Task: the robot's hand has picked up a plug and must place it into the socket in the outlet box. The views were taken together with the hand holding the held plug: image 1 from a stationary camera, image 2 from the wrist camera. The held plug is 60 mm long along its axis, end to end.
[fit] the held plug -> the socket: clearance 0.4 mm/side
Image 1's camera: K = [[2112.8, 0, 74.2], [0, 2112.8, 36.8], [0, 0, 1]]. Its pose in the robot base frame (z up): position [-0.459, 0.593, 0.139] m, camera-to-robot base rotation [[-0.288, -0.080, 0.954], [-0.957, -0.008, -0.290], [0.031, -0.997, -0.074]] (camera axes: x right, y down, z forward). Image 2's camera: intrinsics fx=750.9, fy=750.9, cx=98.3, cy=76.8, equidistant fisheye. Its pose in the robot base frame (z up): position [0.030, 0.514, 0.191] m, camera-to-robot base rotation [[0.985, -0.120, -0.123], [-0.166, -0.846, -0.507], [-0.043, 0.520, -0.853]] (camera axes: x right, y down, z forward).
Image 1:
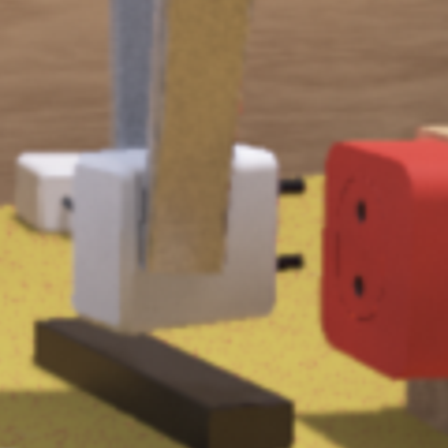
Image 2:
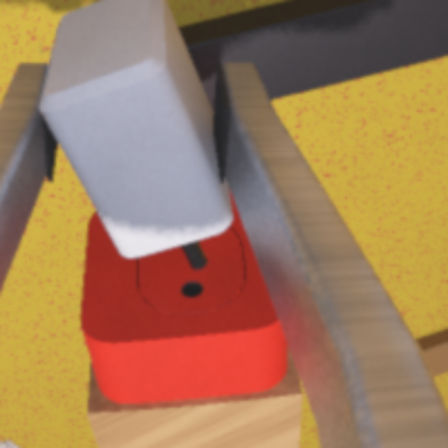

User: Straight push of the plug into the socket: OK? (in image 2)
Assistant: No. Tilt the plug's rear end 13.9° right, pivoting on its leading end. Shift the plug 2.7 mm left and 6.2 mm farther from the camera. Then guide it straight in.
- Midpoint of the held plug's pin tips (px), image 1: (301, 223)
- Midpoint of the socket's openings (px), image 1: (360, 248)
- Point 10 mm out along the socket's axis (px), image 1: (323, 249)
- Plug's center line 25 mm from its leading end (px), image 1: (219, 231)
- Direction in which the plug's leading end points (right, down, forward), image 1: [0.86, -0.03, 0.51]
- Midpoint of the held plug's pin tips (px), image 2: (197, 238)
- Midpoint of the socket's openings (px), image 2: (190, 263)
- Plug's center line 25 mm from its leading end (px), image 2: (162, 163)
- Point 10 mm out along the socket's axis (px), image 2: (187, 236)
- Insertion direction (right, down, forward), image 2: [0.17, 0.85, 0.51]
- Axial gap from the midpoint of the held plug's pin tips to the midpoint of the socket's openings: 14.8 mm
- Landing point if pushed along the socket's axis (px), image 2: (202, 278)
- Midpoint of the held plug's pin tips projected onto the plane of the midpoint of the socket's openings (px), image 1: (356, 222)
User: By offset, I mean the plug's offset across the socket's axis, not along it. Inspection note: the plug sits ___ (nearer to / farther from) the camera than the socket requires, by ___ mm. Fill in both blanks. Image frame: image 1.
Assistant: Farther from, 1.8 mm
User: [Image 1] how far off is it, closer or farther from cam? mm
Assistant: farther, 1.8 mm
